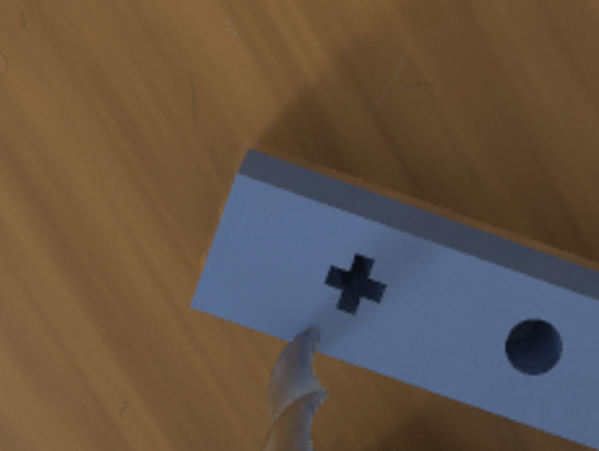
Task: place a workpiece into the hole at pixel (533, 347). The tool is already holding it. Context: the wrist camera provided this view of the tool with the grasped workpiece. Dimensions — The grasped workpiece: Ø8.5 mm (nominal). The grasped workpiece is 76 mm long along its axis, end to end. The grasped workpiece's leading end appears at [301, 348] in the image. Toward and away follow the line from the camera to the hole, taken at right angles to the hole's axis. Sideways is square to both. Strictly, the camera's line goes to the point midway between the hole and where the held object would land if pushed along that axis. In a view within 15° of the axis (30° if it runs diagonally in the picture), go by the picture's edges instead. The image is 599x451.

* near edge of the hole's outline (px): [524, 320]
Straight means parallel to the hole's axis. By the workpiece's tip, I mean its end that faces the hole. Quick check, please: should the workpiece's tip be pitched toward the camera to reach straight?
No
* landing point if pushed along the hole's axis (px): [301, 347]
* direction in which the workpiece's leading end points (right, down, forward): [0.03, -0.18, 0.98]
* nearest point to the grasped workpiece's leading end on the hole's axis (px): [534, 348]
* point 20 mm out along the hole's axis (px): [564, 388]
